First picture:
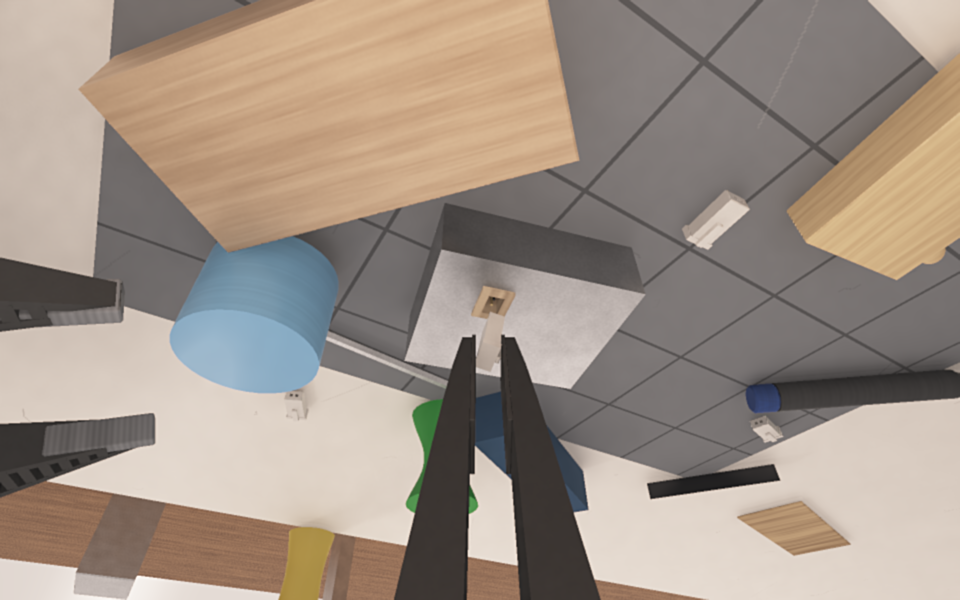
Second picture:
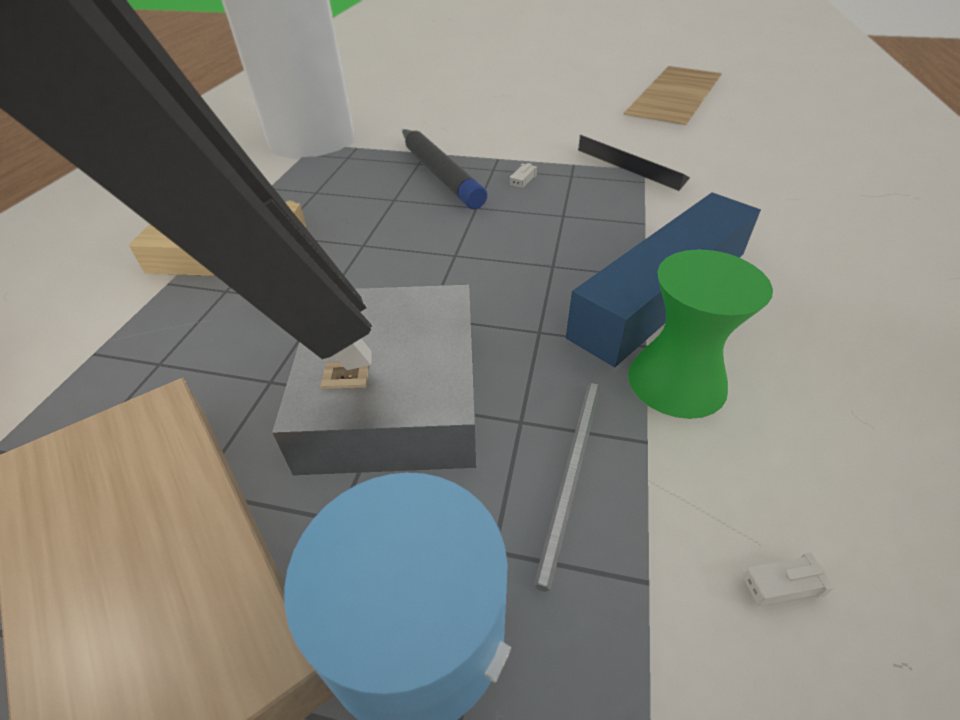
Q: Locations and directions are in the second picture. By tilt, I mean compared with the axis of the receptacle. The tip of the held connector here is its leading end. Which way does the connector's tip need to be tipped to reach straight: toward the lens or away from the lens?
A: Toward the lens, by 8°.
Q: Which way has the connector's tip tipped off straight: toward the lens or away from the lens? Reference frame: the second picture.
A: Away from the lens, by 8°.
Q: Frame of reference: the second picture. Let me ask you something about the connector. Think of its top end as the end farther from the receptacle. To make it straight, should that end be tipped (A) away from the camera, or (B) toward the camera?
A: A
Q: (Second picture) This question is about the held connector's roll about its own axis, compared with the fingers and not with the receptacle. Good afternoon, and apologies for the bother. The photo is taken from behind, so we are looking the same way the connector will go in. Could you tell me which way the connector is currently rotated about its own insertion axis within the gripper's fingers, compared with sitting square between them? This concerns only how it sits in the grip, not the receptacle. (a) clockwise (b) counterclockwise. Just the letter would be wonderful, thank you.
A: a
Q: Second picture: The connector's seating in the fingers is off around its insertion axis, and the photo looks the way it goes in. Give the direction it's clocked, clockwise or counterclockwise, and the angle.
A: clockwise, 18°
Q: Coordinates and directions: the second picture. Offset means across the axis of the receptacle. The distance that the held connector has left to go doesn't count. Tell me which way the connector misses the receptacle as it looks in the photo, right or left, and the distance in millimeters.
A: Right, 5 millimeters
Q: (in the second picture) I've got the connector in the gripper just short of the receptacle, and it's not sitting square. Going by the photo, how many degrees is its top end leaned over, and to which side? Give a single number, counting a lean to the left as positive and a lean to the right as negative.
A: 17°
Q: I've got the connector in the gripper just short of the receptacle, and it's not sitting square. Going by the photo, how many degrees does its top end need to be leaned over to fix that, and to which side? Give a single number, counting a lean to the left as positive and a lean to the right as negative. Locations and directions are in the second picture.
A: -17°
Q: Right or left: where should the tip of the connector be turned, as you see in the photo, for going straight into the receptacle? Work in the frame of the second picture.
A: left
